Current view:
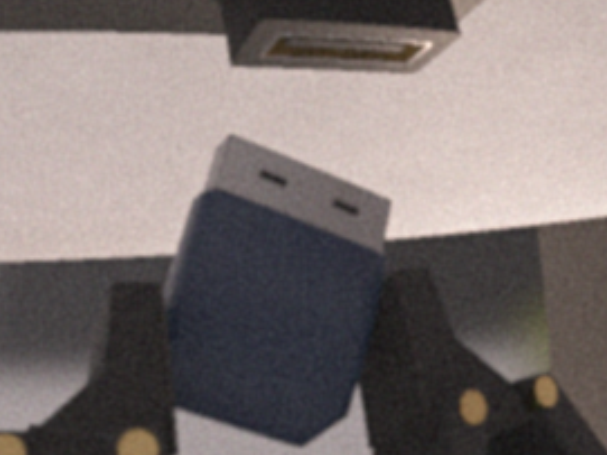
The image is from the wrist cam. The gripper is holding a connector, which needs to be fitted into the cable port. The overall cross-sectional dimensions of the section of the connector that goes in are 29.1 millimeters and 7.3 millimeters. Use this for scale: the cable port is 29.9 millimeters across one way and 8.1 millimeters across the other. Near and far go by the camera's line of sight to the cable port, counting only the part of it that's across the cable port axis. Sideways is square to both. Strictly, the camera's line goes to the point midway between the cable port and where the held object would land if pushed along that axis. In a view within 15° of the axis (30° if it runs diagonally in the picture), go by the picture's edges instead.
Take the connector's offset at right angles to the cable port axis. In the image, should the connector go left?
No
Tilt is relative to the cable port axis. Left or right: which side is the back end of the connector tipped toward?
Left
